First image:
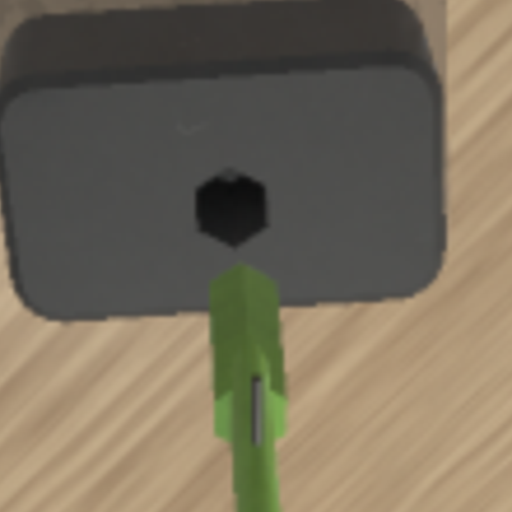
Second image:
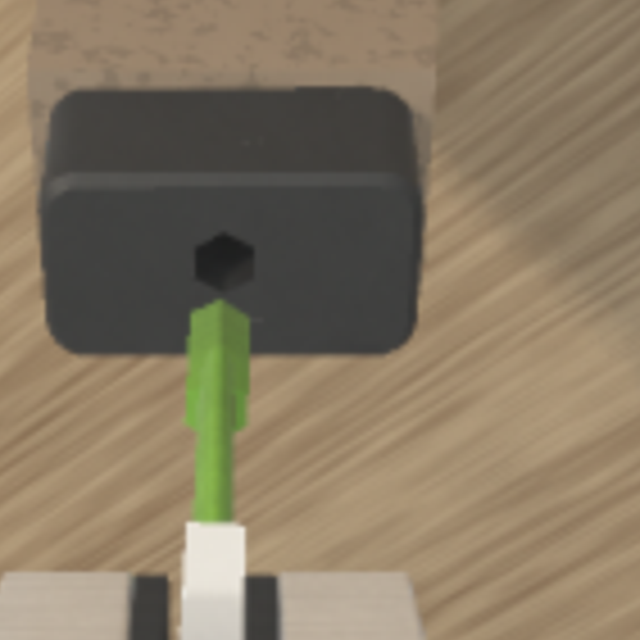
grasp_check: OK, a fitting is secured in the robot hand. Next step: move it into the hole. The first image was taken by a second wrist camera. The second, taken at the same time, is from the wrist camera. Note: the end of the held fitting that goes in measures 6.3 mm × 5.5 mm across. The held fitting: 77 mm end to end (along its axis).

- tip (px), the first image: [241, 279]
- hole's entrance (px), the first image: [231, 208]
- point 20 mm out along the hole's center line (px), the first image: [236, 297]
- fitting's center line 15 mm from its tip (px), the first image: [248, 382]
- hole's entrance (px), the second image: [224, 263]
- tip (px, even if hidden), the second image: [219, 316]
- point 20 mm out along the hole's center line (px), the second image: [223, 378]
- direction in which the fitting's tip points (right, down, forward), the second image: [0.00, -0.58, 0.82]
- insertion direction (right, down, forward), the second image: [0.00, -0.70, 0.71]
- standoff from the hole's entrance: 12.1 mm
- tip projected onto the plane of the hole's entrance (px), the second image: [220, 249]
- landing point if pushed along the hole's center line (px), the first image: [238, 226]

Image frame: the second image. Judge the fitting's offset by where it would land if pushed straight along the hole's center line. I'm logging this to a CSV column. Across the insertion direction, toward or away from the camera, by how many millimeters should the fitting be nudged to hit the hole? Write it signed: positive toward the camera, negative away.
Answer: -1.6

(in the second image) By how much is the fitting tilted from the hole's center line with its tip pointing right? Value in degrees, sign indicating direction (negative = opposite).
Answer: 0.3

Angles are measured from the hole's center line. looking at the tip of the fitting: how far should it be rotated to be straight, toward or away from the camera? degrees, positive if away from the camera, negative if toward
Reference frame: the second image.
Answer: -9.3°
